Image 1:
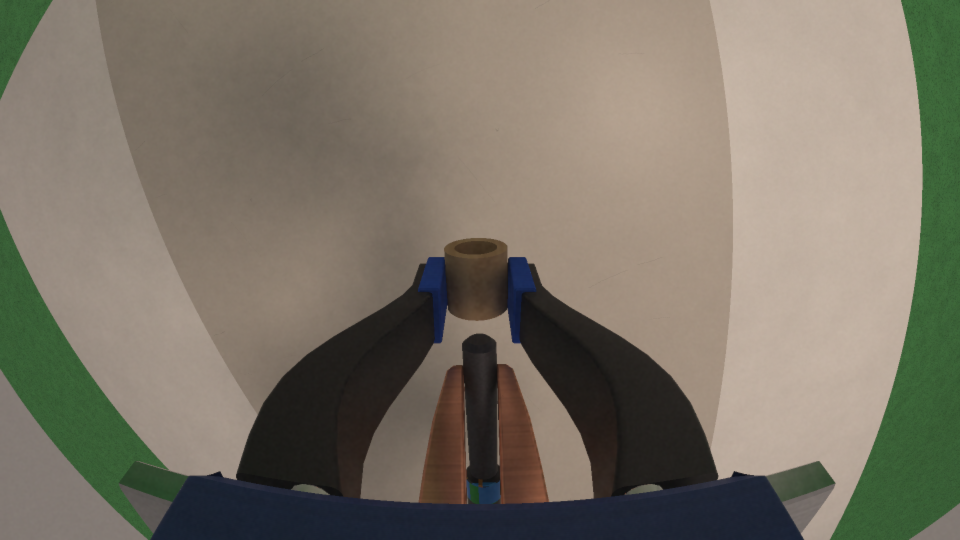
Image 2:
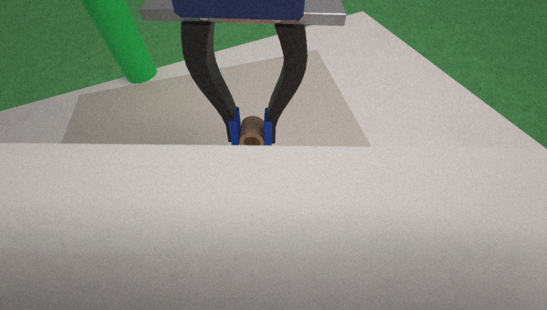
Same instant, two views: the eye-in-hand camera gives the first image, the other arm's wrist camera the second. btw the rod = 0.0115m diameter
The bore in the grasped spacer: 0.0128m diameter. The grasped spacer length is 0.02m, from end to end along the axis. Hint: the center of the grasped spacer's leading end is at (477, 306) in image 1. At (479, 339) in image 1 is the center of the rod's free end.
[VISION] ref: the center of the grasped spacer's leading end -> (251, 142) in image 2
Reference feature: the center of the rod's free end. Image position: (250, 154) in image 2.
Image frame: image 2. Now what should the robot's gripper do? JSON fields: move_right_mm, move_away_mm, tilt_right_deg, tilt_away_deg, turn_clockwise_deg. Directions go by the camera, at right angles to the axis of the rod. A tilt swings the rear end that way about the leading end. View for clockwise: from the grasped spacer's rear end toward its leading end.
{"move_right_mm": 0.0, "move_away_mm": 0.0, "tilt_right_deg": 0, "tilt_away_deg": 0, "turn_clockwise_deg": 0}
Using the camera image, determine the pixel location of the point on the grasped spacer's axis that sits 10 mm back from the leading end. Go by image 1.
(476, 277)
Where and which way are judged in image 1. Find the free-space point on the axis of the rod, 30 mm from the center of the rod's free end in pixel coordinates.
(475, 252)
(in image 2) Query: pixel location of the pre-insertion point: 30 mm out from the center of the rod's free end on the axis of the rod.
(253, 126)
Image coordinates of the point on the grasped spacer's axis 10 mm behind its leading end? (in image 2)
(252, 133)
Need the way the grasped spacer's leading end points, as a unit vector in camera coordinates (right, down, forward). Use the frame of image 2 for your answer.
[0.00, 0.74, -0.67]
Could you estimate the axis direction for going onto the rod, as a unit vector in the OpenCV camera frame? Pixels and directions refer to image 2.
[0.00, 0.74, -0.67]
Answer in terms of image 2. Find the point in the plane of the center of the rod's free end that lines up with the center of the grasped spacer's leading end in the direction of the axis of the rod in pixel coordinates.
(250, 154)
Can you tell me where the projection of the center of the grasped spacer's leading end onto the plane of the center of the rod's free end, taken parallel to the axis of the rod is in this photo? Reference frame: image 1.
(479, 339)
